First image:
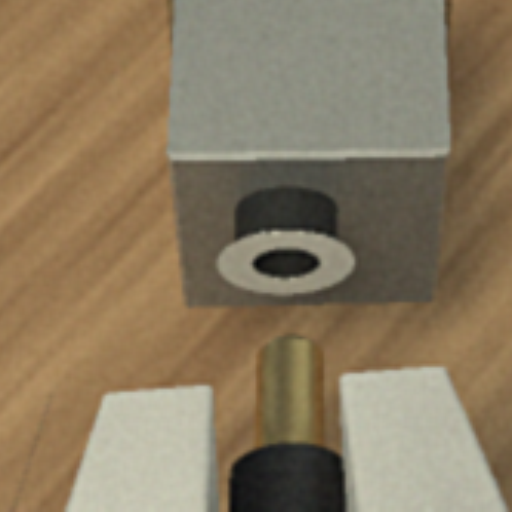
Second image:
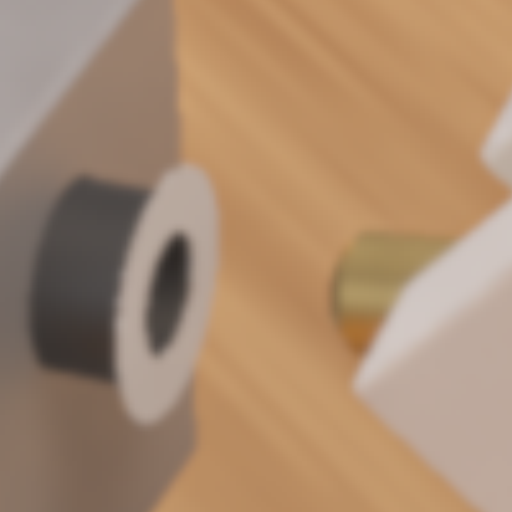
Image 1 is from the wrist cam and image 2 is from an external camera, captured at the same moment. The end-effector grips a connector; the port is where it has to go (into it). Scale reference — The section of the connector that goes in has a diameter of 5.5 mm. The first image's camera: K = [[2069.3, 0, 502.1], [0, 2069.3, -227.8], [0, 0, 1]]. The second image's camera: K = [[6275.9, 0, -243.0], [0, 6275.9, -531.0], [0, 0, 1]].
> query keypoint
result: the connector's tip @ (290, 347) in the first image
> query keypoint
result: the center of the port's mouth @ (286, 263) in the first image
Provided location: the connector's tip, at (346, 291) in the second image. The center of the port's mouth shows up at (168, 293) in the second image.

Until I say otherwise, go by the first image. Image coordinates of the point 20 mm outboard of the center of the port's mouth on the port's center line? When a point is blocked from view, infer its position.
(283, 497)
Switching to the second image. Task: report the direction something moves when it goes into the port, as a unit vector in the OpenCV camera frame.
[-0.90, -0.13, 0.42]
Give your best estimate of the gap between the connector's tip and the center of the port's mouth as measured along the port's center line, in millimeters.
8 mm
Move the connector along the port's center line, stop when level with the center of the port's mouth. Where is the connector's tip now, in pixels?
(170, 255)
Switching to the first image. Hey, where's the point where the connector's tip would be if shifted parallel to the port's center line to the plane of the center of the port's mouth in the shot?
(291, 253)
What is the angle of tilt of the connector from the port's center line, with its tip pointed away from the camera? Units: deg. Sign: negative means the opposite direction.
7
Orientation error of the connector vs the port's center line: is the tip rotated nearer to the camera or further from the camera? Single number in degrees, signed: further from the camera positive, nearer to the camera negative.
7
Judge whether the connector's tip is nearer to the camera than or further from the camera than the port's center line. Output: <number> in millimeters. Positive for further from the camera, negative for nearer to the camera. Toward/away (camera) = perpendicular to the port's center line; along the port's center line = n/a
-2
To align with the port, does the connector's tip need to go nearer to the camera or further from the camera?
further
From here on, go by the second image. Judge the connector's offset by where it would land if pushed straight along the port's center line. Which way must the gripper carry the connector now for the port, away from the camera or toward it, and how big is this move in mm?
Away from the camera, 1 mm.
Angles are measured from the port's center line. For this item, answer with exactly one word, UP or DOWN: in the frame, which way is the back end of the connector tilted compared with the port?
UP
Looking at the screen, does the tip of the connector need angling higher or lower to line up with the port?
Higher
